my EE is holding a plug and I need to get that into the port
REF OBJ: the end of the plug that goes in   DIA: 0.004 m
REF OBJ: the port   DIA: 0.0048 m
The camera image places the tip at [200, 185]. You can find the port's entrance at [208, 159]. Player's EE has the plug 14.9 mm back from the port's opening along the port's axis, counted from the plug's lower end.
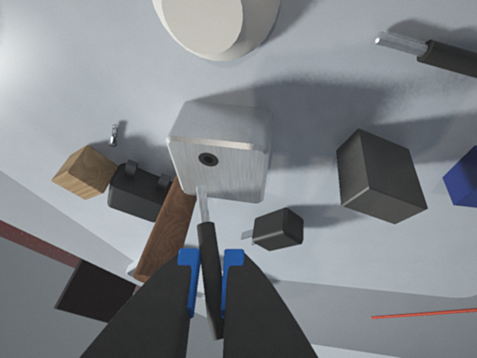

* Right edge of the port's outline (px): [213, 161]
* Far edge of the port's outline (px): [207, 162]
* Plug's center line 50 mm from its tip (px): [217, 314]
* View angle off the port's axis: 51°
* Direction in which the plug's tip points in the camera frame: [-0.19, -0.86, 0.48]
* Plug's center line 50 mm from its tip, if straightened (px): [160, 313]
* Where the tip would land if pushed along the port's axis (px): [208, 160]
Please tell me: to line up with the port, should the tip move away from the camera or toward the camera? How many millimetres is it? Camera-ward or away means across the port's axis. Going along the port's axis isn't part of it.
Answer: 0 mm
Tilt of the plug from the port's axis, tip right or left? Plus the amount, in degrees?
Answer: Left, 22°
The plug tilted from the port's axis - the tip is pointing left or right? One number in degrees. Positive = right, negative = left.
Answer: -22
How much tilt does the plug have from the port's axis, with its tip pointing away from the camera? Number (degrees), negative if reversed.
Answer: -1
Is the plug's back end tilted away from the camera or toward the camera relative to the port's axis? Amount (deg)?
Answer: Away, 1°
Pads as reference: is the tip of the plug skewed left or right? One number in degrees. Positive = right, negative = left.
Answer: -11
